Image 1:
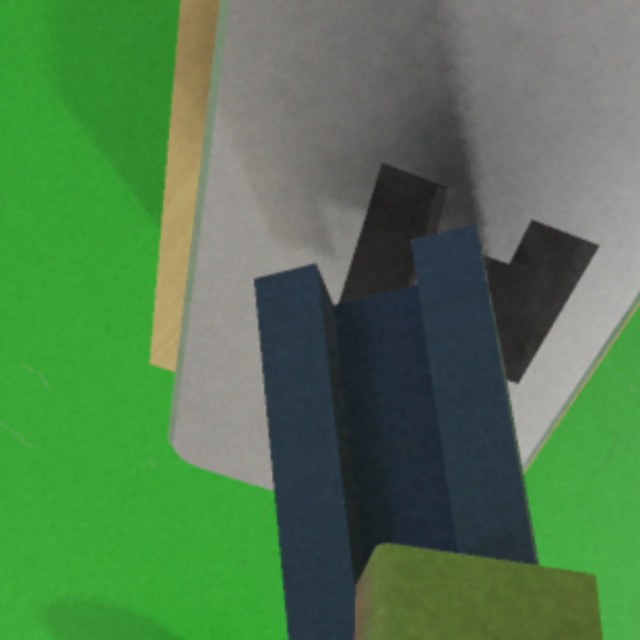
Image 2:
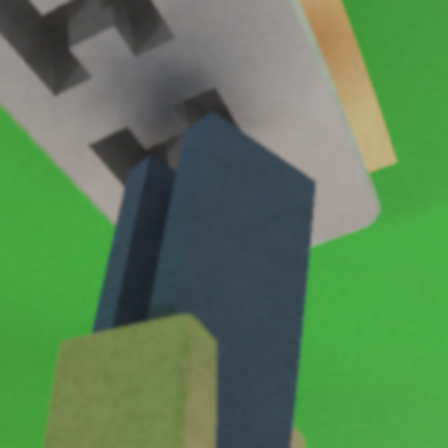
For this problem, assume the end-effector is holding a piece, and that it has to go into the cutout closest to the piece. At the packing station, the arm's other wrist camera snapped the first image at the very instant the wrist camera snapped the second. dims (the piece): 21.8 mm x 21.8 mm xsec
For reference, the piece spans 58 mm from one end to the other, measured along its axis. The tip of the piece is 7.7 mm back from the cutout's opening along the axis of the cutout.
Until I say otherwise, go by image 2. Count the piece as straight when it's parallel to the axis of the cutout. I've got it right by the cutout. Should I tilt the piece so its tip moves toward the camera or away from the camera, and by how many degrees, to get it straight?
Tip away from the camera, 5°
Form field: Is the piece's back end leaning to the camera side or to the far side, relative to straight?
The back end leans 5° to the far side.
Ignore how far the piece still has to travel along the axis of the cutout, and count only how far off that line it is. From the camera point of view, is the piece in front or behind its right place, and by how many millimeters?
In front, 2 mm
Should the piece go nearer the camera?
No
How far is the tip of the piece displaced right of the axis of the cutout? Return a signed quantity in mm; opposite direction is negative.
6
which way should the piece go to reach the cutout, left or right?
left
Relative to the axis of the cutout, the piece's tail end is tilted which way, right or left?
left
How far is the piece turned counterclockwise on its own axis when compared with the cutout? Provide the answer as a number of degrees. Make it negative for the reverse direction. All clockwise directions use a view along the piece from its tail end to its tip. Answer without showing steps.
27
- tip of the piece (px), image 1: (388, 322)
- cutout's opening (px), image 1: (457, 285)
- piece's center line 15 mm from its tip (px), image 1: (405, 447)
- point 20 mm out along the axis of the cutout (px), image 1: (424, 434)
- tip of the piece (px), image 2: (220, 175)
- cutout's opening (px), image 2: (180, 158)
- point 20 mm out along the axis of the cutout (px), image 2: (197, 247)
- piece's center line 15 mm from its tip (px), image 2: (207, 252)
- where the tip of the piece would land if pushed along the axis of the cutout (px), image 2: (212, 143)
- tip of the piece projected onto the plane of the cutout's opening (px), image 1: (401, 267)
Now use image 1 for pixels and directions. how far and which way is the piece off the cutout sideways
6 mm left
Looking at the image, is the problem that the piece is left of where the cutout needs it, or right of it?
It's left of it.
